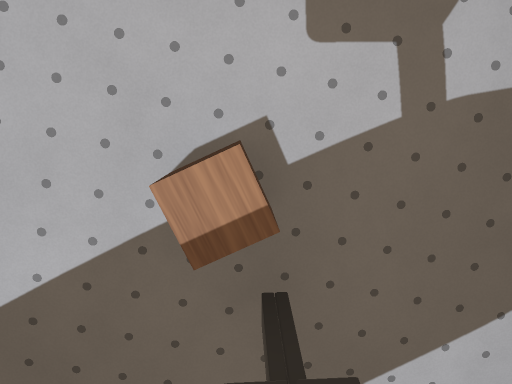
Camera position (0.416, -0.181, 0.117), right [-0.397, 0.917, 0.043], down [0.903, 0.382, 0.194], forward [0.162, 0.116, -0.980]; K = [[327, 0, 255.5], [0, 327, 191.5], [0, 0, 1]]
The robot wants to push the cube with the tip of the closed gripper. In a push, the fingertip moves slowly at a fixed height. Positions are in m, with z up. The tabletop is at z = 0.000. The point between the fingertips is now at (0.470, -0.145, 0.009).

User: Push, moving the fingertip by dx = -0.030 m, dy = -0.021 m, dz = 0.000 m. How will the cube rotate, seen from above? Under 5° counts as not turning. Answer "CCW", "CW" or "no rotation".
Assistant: CCW

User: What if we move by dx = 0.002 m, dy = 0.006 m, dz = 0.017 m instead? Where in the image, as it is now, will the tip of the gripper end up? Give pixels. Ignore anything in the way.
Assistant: (295, 348)
